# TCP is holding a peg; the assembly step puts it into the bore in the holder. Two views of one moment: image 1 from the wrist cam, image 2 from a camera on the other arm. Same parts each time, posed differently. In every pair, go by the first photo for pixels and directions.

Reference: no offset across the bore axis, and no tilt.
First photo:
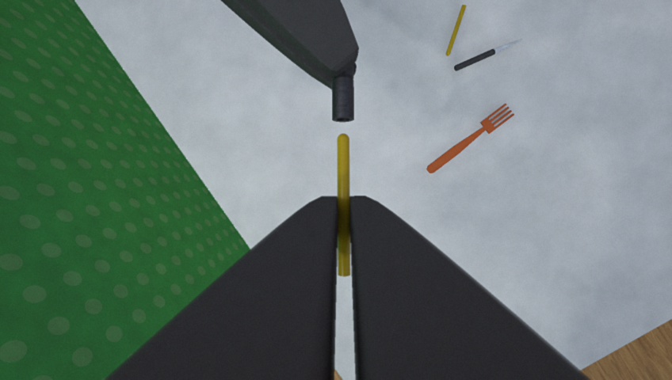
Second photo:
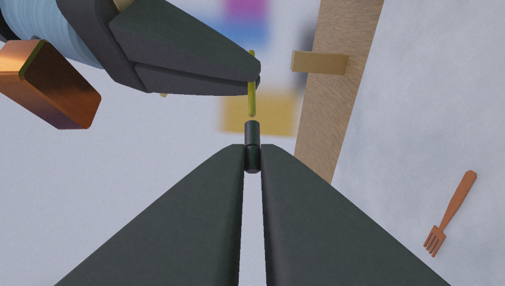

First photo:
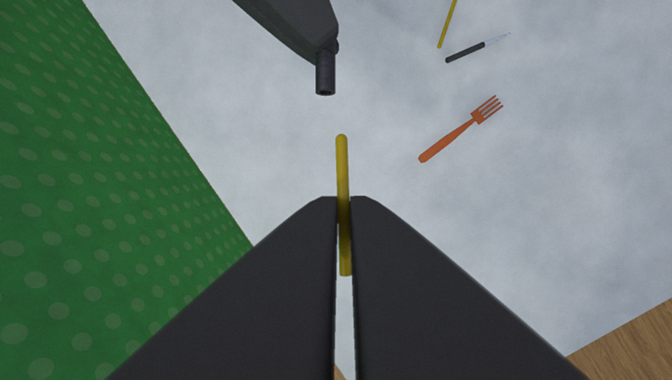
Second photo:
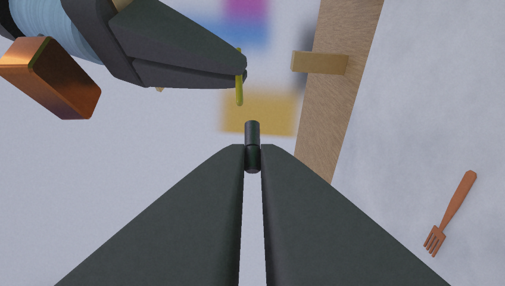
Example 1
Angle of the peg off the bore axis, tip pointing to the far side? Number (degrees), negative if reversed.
+2

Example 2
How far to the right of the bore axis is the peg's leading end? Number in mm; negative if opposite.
+7

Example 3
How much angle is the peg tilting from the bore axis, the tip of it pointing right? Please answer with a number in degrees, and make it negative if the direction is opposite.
-2

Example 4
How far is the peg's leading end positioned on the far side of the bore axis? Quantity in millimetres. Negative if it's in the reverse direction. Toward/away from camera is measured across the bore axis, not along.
-9
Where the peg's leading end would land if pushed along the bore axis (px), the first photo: (341, 85)

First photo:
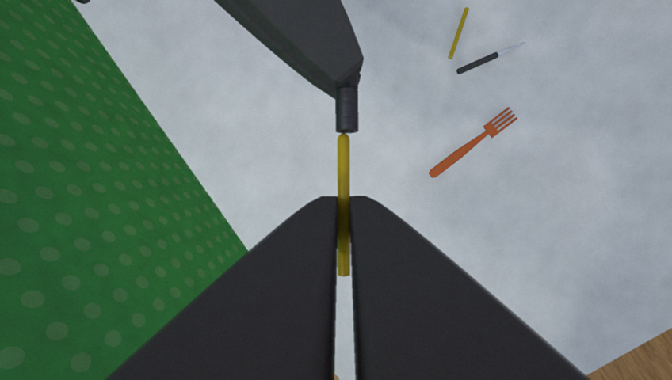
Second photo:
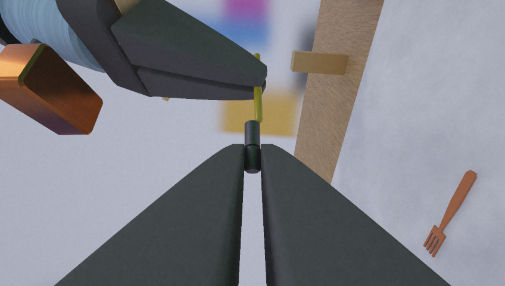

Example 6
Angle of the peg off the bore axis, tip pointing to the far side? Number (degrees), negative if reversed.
0

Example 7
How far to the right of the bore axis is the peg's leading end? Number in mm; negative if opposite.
-1

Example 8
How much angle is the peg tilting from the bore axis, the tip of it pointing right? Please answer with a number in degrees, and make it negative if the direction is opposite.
0

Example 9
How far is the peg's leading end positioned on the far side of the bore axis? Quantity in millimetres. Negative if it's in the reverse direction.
+4
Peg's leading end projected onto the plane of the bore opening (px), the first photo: (343, 133)

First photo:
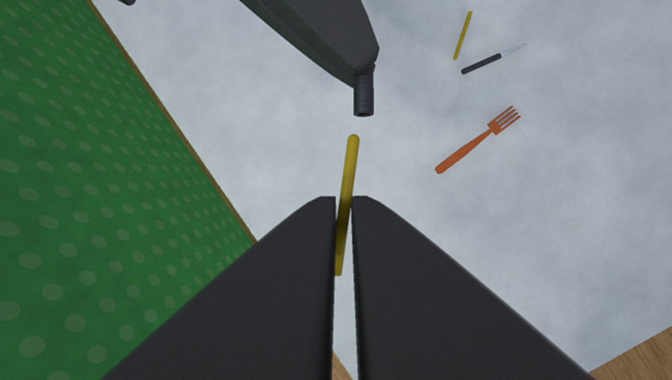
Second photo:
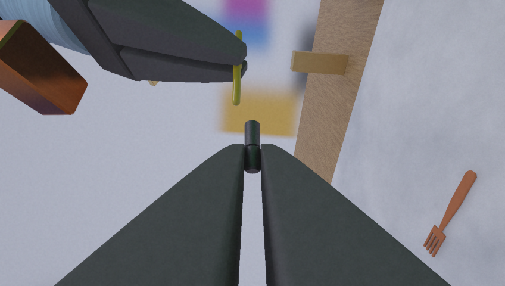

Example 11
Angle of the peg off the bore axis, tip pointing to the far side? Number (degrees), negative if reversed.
-1

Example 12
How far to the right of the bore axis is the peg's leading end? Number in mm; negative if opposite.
-4

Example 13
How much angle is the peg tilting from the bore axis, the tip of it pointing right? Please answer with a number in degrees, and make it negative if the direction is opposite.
+8

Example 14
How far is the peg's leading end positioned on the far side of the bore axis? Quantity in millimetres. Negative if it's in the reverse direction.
-10
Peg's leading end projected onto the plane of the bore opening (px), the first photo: (354, 107)

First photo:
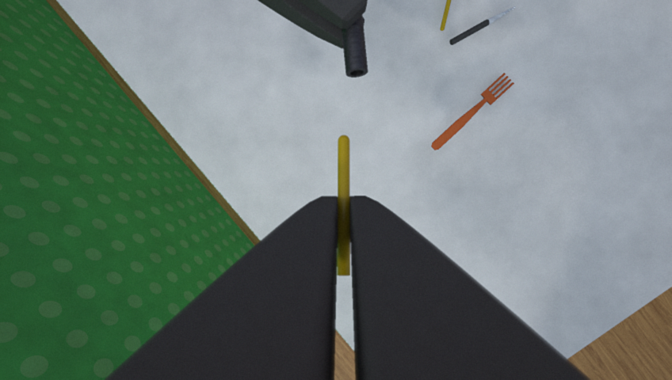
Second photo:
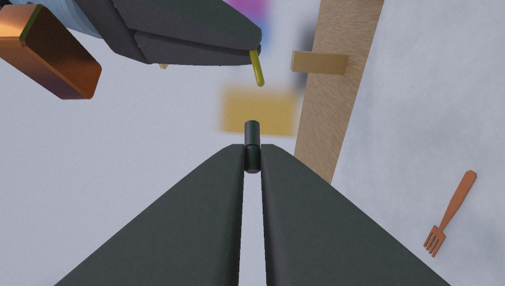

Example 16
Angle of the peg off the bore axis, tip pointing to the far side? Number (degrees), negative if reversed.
+10

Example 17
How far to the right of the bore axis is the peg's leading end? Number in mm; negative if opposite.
-8

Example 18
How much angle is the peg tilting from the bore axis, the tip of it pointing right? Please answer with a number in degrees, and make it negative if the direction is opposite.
+5

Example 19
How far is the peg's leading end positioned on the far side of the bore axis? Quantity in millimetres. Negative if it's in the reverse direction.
+6
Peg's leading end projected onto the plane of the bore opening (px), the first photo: (338, 80)

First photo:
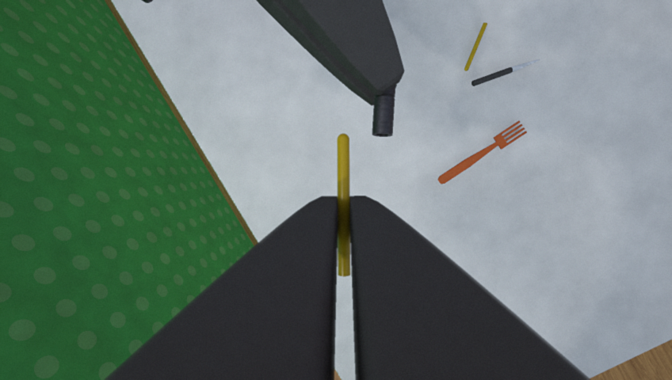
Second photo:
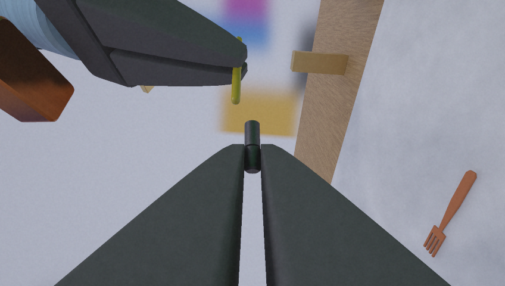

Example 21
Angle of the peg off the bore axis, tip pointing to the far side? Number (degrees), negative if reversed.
0

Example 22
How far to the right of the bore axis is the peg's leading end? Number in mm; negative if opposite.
-17

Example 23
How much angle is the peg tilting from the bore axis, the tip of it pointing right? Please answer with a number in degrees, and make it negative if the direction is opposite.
-4

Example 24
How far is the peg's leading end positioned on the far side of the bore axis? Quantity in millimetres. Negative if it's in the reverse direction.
-11
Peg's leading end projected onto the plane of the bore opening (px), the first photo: (343, 128)
